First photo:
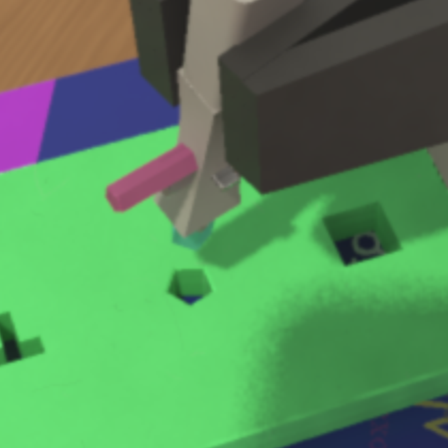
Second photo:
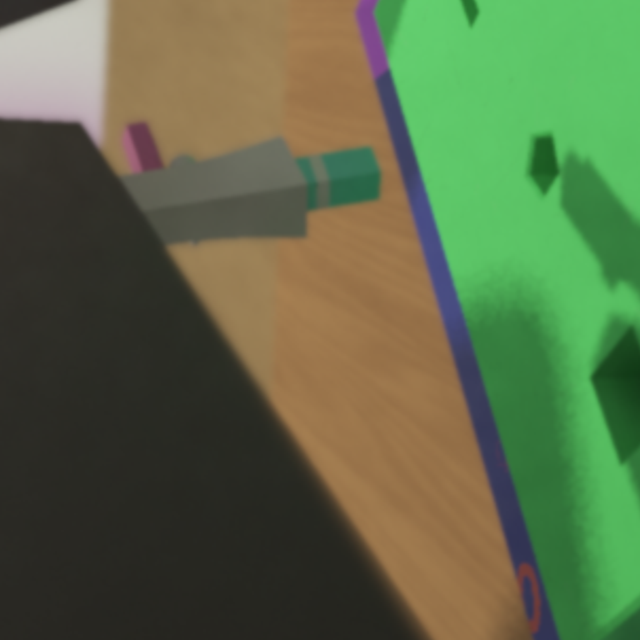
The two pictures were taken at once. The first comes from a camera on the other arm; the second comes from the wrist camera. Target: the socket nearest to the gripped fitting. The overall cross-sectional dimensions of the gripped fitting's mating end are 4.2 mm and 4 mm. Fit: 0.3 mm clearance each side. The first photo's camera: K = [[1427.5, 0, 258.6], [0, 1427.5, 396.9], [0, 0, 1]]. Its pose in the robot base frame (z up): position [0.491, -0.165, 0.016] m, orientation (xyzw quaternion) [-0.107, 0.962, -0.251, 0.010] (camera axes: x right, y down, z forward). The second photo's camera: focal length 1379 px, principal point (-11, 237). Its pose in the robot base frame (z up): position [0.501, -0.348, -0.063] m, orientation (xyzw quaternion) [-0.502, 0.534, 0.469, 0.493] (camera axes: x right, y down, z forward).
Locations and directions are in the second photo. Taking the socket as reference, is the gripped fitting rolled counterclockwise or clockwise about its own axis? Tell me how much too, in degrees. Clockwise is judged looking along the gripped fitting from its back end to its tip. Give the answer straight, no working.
counterclockwise, 18.2°
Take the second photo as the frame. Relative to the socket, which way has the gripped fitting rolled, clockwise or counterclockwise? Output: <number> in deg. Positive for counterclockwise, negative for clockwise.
+18.2
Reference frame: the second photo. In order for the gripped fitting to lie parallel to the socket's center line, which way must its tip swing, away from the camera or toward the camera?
away
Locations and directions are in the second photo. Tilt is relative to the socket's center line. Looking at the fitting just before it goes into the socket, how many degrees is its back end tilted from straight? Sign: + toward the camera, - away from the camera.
-3.6°
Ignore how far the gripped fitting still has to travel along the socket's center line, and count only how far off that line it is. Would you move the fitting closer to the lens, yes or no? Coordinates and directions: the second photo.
Yes
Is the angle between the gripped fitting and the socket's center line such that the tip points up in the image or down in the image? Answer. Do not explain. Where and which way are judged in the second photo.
up
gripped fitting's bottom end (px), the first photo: (189, 233)
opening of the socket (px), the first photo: (190, 284)
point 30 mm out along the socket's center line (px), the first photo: (187, 97)
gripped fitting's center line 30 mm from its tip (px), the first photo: (234, 51)
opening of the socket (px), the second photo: (541, 163)
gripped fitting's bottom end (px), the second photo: (373, 172)
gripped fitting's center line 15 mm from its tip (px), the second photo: (179, 204)
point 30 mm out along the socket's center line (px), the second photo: (149, 163)
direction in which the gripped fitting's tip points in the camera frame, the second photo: [0.99, -0.16, 0.00]
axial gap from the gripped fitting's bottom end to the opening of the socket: 12.3 mm
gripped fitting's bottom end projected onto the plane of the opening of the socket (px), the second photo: (529, 172)
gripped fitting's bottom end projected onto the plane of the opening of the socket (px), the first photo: (190, 300)
